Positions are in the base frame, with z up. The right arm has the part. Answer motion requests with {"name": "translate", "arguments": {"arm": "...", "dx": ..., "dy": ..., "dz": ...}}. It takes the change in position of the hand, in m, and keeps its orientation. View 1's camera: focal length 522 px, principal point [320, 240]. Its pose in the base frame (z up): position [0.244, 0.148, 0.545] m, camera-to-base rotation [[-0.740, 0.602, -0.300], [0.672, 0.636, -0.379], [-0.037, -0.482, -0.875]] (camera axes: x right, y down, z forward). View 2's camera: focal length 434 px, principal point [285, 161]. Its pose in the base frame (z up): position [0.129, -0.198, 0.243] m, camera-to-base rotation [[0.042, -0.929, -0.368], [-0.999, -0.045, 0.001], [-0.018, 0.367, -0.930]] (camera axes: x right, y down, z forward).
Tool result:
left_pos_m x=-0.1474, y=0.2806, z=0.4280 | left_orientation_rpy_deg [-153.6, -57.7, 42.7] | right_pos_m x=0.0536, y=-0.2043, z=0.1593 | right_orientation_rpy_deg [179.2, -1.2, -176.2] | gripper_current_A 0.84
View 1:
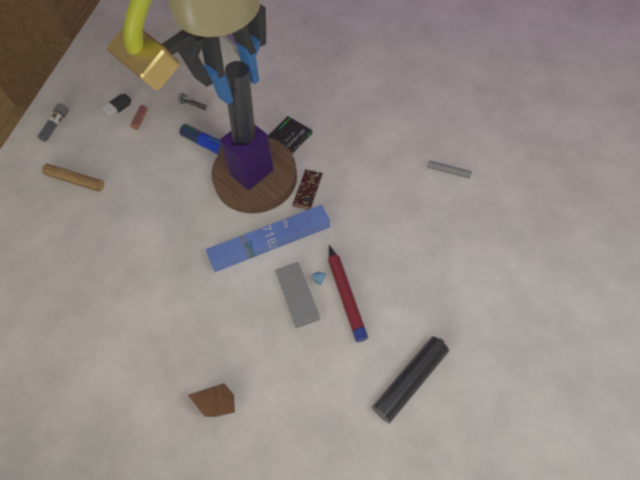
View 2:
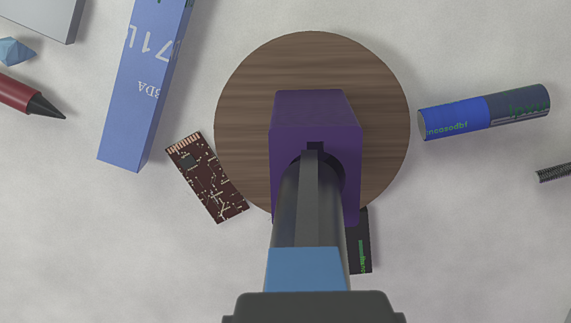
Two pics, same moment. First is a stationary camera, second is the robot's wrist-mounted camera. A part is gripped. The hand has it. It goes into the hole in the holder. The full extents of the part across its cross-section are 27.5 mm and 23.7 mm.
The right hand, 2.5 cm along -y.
{"name": "translate", "arguments": {"arm": "right", "dx": 0.0000, "dy": -0.0250, "dz": 0.0000}}

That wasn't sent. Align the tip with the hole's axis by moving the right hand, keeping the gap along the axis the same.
{"name": "translate", "arguments": {"arm": "right", "dx": 0.0015, "dy": -0.0024, "dz": 0.0000}}
